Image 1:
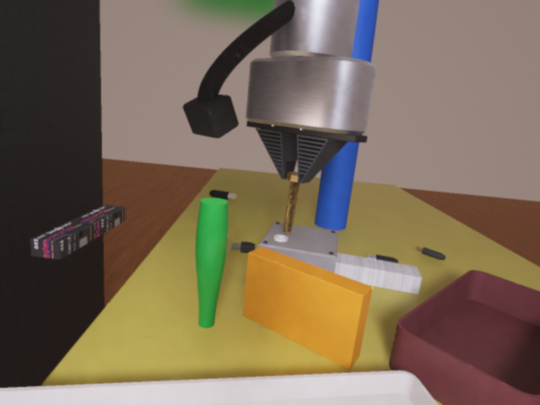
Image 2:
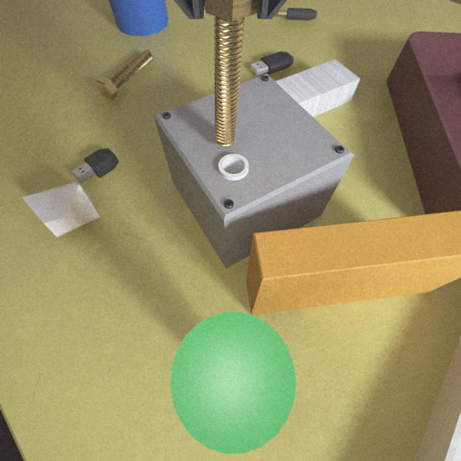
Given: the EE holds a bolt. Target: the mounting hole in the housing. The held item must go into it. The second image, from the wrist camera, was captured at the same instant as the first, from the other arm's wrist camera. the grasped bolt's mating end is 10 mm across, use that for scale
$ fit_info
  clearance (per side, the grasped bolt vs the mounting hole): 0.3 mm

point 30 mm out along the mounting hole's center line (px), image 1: (284, 208)
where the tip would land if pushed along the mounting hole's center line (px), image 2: (224, 142)
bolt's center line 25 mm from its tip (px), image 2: (226, 92)
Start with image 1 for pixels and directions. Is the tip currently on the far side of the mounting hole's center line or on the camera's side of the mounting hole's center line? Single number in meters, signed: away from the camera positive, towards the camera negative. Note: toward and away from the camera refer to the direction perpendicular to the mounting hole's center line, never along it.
0.0143
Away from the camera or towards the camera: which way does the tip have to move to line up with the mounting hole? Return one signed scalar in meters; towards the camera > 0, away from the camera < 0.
0.0143
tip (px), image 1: (287, 231)
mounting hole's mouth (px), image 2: (233, 165)
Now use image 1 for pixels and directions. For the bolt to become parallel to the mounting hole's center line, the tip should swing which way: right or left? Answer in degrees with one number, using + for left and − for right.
-2
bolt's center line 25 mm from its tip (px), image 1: (290, 208)
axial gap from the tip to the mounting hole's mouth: 0.0015 m
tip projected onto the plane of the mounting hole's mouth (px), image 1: (287, 233)
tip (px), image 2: (224, 139)
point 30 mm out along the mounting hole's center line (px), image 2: (234, 109)
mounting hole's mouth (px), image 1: (281, 237)
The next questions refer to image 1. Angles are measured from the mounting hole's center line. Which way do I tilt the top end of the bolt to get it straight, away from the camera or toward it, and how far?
Away from the camera, 2 degrees
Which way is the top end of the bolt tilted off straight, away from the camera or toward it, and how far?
Toward the camera, 2 degrees
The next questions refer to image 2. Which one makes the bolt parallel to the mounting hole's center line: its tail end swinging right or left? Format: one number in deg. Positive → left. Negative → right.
3
